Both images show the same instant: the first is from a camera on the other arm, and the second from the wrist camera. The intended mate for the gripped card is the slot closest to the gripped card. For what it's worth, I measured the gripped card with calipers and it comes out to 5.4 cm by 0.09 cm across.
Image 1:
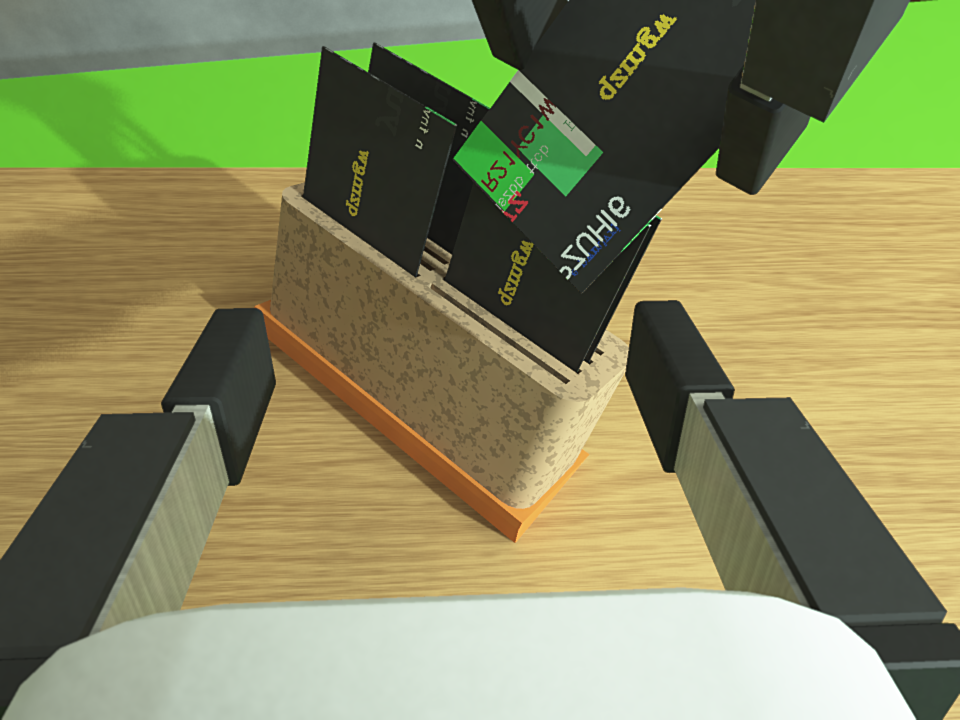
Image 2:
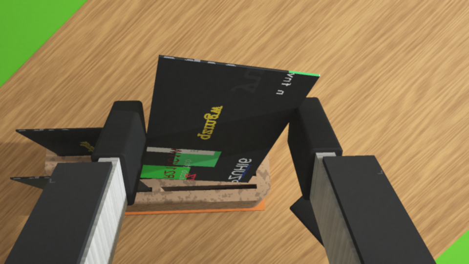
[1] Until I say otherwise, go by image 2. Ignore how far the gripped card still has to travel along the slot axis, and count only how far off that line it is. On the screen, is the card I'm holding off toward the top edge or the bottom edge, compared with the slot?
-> bottom
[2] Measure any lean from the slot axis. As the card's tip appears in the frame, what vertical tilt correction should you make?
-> Tip tilted up
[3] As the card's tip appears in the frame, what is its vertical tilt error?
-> Tip tilted down
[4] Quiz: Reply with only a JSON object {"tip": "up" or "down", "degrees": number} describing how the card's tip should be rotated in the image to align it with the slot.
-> {"tip": "up", "degrees": 17}
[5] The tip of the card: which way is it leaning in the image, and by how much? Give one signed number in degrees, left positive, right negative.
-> 13°
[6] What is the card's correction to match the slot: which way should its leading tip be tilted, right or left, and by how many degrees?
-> Right, 13 degrees
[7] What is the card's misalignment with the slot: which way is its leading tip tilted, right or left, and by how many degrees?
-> Left, 13 degrees
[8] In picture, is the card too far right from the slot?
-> No
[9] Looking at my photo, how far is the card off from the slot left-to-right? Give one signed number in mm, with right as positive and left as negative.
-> -5.5 mm
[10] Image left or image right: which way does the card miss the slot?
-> Image left
